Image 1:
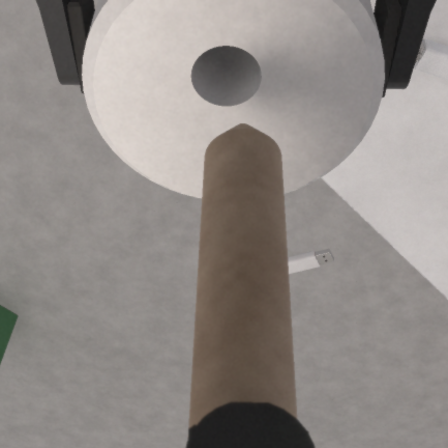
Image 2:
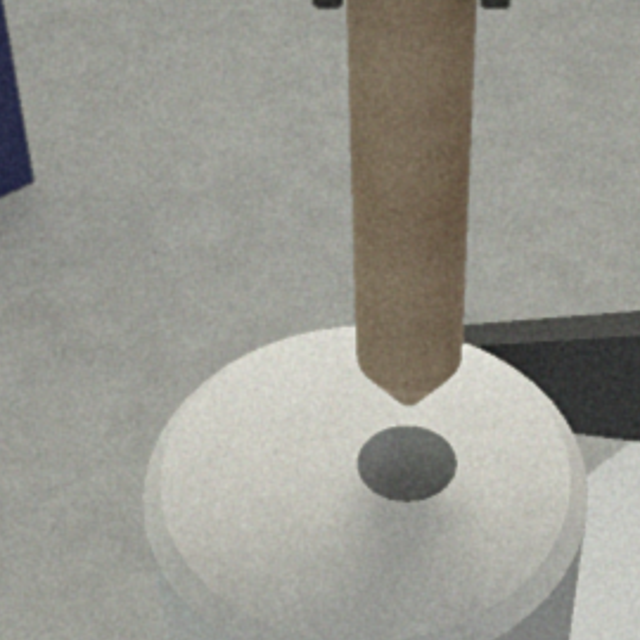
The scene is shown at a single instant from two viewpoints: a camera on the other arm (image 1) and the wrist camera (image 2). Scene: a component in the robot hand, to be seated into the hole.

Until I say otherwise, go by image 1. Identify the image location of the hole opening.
(226, 77)
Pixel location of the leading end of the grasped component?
(243, 130)
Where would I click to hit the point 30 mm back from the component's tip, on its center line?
(243, 312)
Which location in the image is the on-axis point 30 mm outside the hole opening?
(221, 225)
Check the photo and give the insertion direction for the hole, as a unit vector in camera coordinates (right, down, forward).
[0.03, -0.74, 0.67]
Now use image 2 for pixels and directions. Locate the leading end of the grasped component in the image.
(408, 397)
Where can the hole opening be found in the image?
(406, 462)
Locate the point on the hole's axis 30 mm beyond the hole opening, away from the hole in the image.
(408, 243)
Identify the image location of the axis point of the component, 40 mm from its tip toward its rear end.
(411, 46)
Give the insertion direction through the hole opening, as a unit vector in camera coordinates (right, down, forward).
[0.00, 0.71, 0.71]
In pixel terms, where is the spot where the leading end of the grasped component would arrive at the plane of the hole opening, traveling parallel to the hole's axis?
(408, 481)
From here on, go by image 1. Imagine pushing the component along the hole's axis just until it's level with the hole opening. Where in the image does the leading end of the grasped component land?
(243, 76)
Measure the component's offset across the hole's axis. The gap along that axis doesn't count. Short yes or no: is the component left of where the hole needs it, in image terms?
No
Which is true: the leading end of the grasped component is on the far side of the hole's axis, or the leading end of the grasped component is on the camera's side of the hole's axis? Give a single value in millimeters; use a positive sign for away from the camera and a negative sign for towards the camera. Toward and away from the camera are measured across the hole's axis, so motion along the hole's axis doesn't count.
0
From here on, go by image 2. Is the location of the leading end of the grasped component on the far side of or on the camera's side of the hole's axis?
Camera's side
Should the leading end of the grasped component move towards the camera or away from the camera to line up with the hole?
Away
